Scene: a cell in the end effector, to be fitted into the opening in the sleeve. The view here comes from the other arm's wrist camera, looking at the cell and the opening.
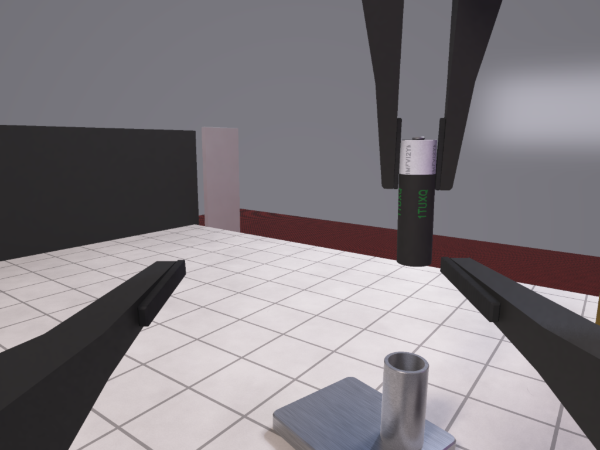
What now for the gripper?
Move the cell 0.8 mm left and 2.1 mm to the near side. Then guide it straight in.
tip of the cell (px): x=413, y=262
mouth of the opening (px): x=406, y=361
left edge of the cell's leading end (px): x=396, y=261
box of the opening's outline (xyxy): [388, 353, 424, 371]
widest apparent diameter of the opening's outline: 37 px
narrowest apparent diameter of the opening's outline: 17 px
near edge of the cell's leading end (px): x=413, y=267
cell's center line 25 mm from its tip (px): x=415, y=216
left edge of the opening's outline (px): x=388, y=359
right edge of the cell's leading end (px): x=431, y=263
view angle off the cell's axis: 75°
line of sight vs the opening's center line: 62°
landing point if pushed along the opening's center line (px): x=407, y=360
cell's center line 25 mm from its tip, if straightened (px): x=416, y=216
